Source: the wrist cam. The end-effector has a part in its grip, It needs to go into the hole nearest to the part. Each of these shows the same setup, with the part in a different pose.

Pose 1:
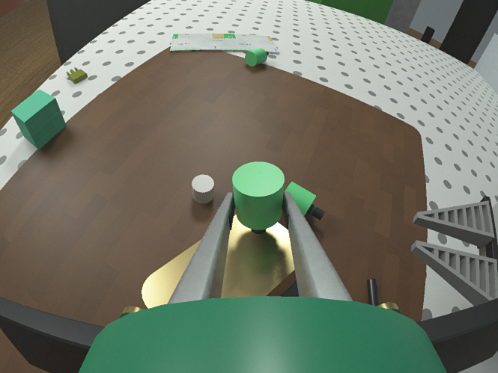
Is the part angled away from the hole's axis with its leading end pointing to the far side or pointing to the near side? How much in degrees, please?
0°

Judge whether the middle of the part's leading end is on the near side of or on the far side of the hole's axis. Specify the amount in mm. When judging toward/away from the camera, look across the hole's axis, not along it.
far side, 0.2 mm

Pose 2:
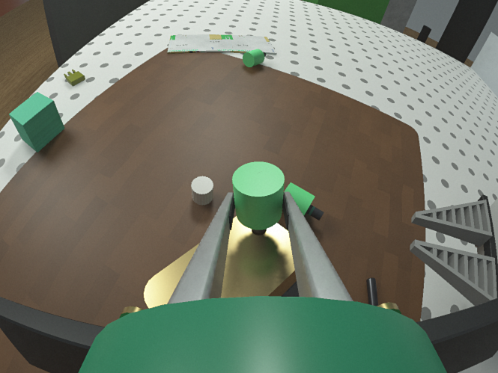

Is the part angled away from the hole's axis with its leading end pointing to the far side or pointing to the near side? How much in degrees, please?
0°

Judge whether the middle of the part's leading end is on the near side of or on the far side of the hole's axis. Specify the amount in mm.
0.0 mm

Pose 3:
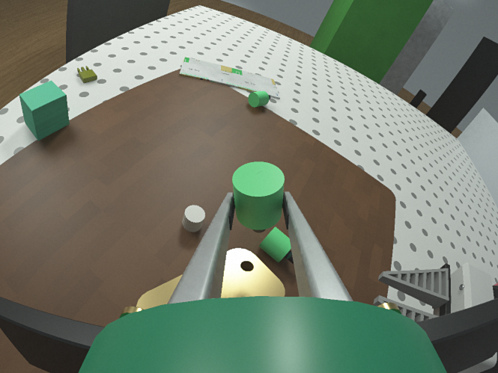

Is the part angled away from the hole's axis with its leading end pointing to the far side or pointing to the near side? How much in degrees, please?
far side, 9°

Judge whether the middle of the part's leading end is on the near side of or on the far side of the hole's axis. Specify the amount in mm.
far side, 4.0 mm

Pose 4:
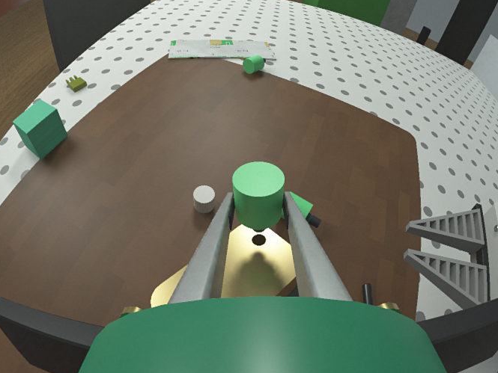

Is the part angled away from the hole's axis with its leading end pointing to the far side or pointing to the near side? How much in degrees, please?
0°

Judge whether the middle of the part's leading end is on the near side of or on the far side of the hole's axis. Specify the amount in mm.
0.0 mm

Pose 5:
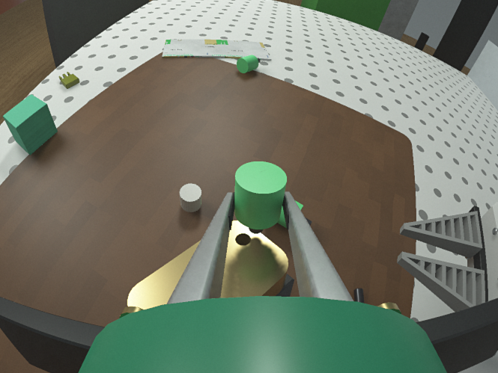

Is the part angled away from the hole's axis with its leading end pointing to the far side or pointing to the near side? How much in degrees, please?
near side, 2°

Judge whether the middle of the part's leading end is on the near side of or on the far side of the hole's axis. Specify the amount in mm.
far side, 2.8 mm

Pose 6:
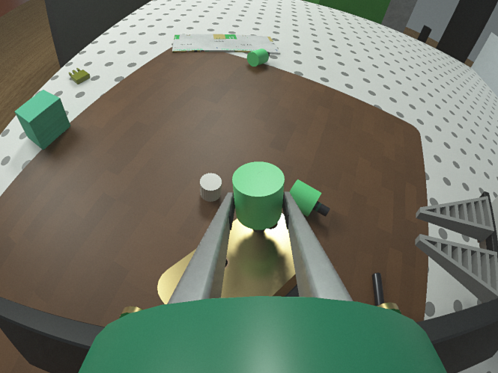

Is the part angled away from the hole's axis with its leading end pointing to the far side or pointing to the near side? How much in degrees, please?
0°

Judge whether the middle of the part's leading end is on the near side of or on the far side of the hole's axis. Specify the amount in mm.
near side, 4.1 mm

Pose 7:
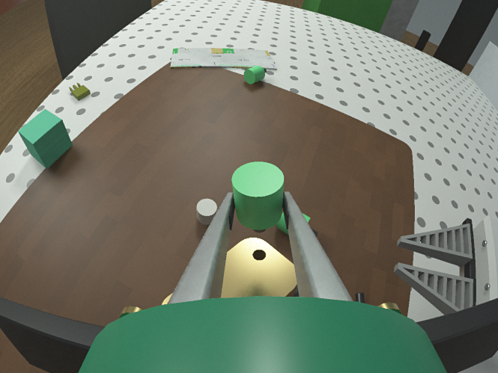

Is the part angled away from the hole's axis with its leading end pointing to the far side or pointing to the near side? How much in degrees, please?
0°

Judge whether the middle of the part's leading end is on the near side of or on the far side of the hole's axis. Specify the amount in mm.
far side, 0.1 mm

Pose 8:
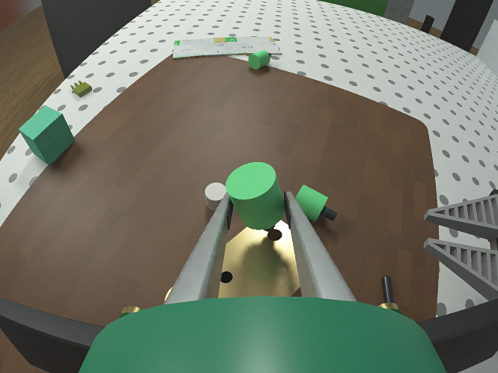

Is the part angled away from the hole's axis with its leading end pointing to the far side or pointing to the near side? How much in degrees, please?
far side, 1°

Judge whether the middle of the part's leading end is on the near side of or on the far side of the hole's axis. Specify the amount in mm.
far side, 1.7 mm
